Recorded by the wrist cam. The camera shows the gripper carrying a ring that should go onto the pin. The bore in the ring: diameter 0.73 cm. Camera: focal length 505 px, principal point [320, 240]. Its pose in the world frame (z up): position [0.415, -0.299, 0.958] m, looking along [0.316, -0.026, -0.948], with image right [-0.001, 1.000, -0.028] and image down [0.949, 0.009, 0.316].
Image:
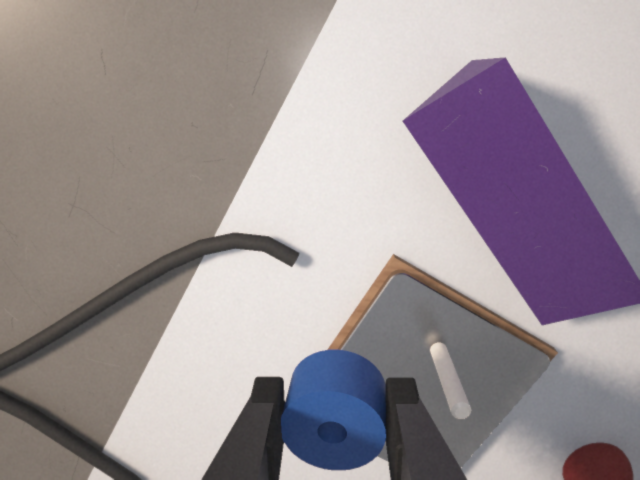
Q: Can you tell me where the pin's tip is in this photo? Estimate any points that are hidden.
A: [461, 412]

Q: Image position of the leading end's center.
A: [338, 387]

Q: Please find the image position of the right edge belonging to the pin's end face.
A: [468, 411]

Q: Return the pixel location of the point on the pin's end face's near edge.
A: [461, 407]

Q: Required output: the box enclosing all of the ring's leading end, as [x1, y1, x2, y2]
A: [291, 348, 385, 423]

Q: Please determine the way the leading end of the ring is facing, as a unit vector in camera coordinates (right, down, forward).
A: [0.12, -0.43, 0.90]

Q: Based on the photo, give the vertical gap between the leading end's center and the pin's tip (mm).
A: 11.8 mm

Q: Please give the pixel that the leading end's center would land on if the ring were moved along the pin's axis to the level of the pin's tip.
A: [337, 364]

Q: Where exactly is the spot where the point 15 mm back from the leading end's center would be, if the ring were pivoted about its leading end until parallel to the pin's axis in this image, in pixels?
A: [338, 423]

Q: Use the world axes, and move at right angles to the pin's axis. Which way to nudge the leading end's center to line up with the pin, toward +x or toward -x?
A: +x

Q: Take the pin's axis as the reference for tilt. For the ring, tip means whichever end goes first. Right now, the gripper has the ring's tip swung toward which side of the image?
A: Right

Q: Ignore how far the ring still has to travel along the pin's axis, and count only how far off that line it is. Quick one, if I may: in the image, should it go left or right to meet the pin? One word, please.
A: right

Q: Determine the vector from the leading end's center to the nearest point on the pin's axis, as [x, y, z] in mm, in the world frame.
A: [16.4, 38.1, 0.0]

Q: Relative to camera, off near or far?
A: Near

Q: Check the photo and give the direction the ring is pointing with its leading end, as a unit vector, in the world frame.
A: [-0.12, 0.09, -0.99]

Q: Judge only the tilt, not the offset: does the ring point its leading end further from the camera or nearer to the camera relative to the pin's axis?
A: nearer

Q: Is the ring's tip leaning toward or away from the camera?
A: It's leaning toward the camera.

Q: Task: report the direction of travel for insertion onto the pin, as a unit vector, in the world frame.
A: [0.00, 0.00, -1.00]
